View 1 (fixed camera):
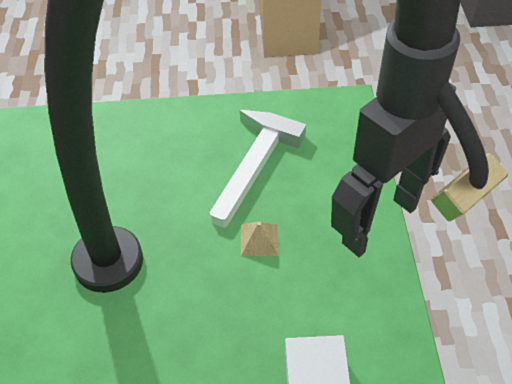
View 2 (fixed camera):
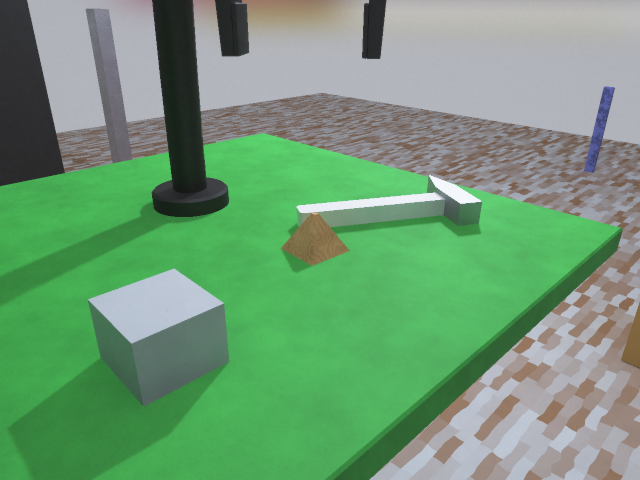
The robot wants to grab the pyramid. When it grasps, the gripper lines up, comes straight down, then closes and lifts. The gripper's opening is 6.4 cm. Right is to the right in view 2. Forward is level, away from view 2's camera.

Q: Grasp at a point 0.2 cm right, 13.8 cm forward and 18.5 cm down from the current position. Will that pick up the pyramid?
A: No

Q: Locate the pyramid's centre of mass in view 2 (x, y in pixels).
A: (315, 239)
